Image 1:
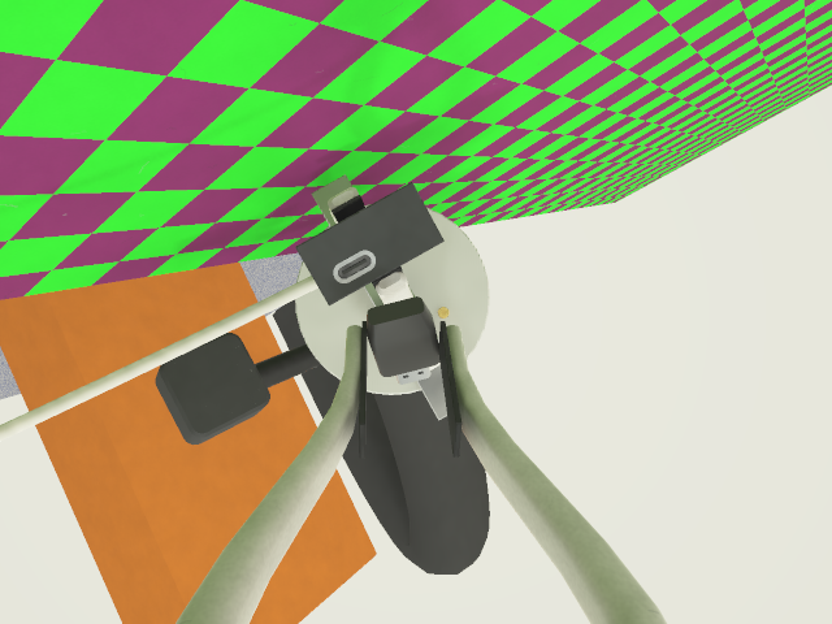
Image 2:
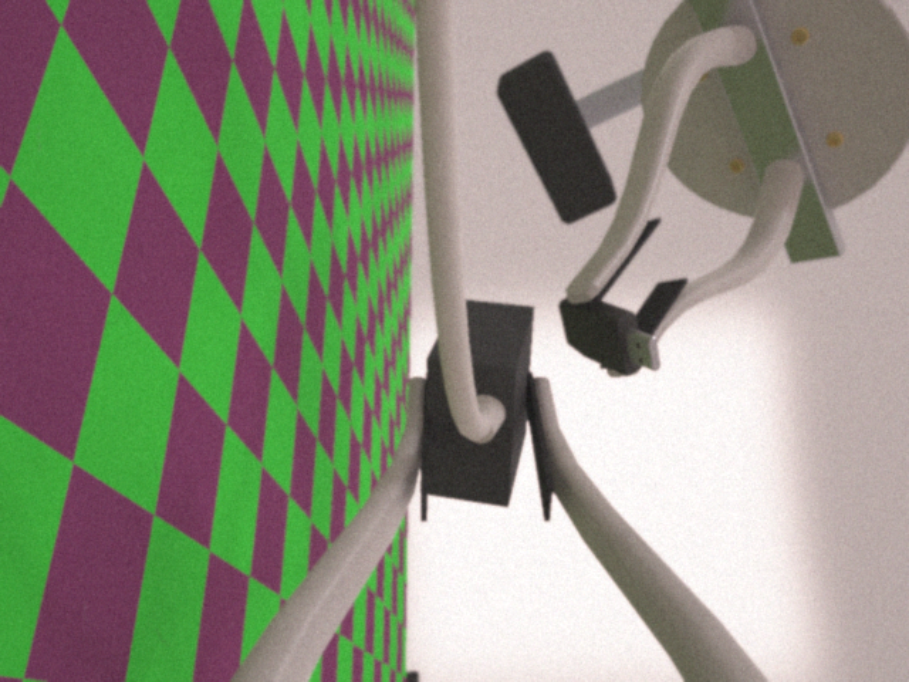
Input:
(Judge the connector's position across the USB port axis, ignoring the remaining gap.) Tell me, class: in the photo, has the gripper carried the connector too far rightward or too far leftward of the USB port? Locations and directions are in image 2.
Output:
It has carried it too far rightward.
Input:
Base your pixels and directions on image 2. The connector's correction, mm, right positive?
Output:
-30.4 mm
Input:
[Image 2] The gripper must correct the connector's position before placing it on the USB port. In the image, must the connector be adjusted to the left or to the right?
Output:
To the left
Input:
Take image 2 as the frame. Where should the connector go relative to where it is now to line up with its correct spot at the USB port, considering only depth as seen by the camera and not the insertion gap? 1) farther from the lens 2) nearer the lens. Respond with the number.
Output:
1
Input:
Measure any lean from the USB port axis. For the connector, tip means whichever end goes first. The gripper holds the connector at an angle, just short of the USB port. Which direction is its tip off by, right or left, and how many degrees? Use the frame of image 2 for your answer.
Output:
Right, 44 degrees
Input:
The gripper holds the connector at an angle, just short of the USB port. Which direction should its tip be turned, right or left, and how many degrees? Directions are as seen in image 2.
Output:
Left, 44 degrees
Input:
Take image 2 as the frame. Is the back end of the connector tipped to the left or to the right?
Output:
left
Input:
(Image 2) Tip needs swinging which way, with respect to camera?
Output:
Away from the camera.
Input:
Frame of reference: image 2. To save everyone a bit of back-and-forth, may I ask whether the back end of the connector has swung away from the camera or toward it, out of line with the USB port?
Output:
Away
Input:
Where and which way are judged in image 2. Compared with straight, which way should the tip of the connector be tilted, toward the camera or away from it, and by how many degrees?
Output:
Away from the camera, 14°
